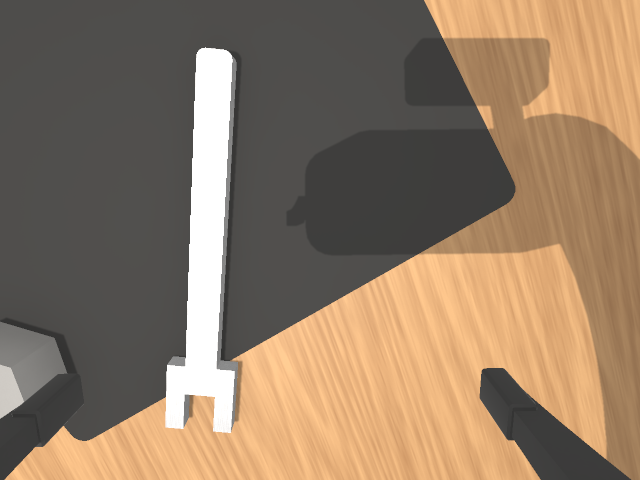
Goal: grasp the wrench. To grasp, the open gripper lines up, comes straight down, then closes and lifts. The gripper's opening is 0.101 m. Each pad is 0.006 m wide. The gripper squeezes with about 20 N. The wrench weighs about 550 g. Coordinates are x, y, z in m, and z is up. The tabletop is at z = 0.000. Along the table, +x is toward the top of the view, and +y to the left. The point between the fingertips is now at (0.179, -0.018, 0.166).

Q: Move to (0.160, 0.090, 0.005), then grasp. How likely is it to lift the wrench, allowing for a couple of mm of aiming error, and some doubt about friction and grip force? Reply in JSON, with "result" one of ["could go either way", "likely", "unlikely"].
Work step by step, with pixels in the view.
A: Open fingertips: (62, 276) and (215, 274)
Their height above the table: 0.005 m
Way in: a finger hits the wrench at (214, 283).
Answer: {"result": "unlikely"}

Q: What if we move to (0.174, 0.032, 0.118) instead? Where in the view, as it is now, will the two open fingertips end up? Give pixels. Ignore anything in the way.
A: (22, 328) and (294, 325)
